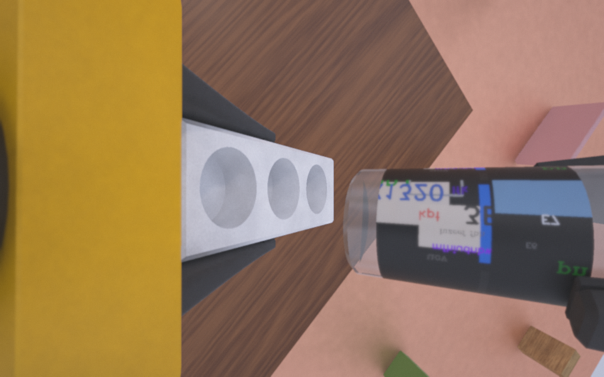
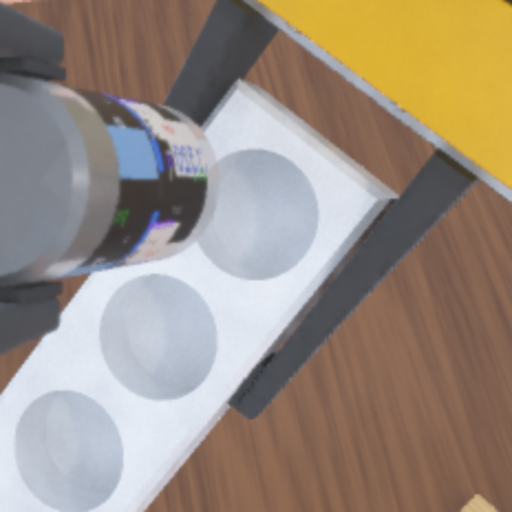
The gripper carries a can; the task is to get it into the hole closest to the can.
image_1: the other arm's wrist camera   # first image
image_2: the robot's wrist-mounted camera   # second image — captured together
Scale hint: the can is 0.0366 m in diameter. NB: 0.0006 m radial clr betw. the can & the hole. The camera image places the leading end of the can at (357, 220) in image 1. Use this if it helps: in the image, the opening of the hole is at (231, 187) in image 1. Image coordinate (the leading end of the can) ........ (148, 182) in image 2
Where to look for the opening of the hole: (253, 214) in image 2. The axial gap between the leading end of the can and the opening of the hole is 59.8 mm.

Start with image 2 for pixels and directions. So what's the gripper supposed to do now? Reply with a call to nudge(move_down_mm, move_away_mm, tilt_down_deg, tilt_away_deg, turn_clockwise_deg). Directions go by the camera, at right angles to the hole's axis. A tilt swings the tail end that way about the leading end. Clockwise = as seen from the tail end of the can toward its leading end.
nudge(8.9, -8.4, 0, -2, 0)
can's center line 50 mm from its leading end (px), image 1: (535, 232)
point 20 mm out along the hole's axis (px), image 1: (267, 187)
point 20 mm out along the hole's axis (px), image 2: (233, 216)
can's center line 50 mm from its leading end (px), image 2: (43, 180)
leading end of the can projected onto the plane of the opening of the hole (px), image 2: (224, 184)
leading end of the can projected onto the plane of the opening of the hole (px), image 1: (229, 214)
